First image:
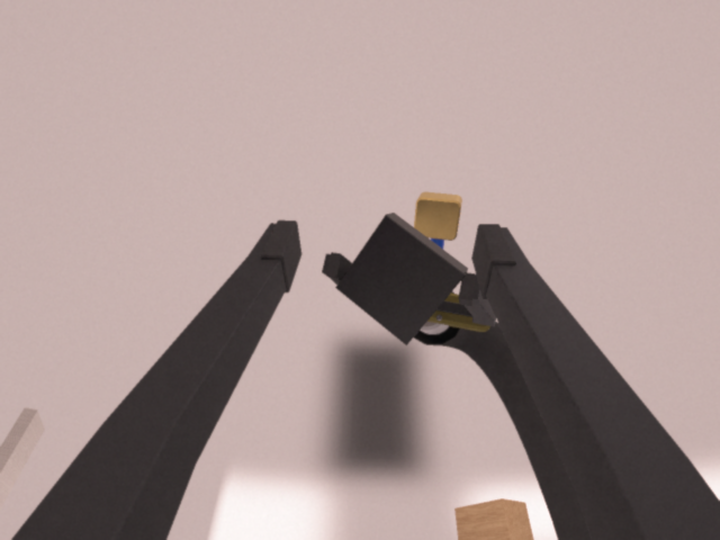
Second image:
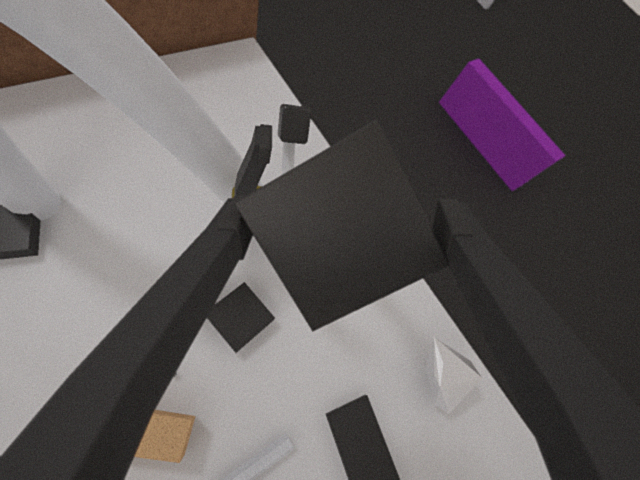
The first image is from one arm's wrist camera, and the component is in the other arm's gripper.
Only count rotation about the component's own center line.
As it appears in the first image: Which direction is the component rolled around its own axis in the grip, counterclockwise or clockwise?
clockwise

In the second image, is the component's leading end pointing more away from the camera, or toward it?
away
